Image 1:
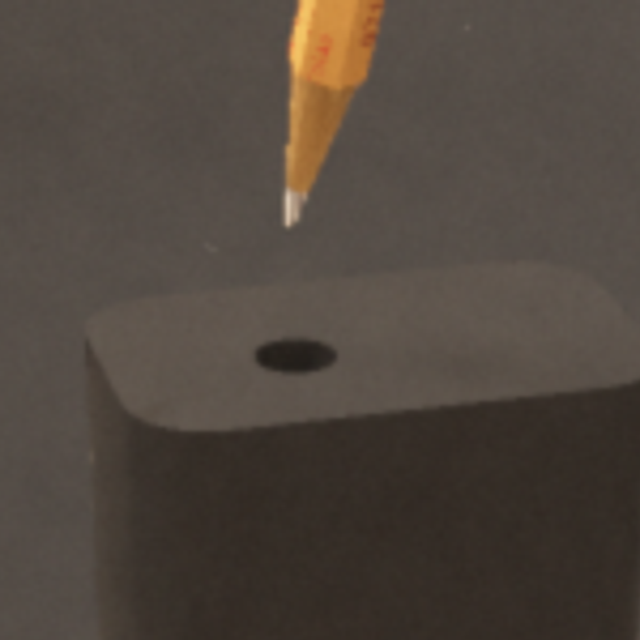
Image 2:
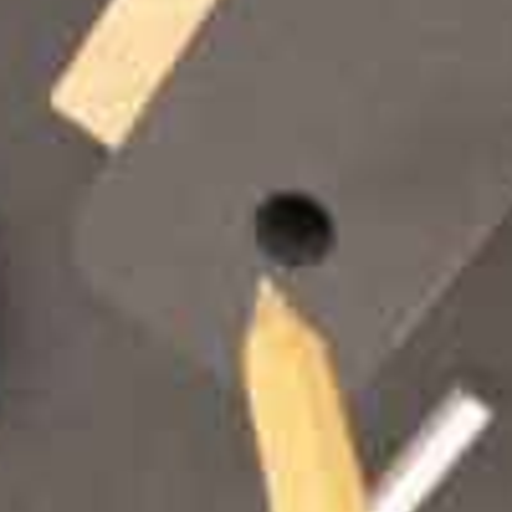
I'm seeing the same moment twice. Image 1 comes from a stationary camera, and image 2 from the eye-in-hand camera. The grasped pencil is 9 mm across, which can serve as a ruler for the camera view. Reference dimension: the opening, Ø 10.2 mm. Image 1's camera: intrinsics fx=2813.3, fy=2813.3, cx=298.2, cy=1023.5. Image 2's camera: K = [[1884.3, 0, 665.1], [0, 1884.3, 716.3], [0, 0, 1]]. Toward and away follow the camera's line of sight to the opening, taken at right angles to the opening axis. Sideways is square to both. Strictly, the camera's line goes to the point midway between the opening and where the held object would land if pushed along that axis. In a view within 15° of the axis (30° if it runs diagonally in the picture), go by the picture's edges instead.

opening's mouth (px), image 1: x=295, y=356
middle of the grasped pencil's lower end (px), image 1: x=289, y=225
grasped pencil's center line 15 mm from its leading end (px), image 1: x=317, y=108
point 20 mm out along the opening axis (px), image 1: x=295, y=193
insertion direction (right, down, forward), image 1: [0.00, 0.81, 0.59]
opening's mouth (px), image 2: x=294, y=230
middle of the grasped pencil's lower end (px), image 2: x=265, y=283
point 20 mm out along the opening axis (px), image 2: x=266, y=297
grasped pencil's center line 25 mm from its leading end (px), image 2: x=288, y=376
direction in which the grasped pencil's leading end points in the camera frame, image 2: [-0.26, -0.58, 0.77]
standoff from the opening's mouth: 16.0 mm
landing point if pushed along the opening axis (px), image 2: x=287, y=230
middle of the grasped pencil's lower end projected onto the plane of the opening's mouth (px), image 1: x=289, y=354

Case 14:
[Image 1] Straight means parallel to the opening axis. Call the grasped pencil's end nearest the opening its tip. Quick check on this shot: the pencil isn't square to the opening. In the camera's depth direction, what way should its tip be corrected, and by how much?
Toward the camera, 9°

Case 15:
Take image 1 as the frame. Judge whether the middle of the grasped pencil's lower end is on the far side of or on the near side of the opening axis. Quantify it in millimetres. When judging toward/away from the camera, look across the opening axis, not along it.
0.5 mm to the far side

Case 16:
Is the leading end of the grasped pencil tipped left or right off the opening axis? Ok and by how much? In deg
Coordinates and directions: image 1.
12 degrees left

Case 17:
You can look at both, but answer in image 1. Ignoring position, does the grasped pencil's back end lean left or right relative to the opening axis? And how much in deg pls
12 degrees right

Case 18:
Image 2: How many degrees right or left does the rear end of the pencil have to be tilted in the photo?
14° left.

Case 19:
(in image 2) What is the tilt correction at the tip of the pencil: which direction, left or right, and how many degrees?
Right, 14°
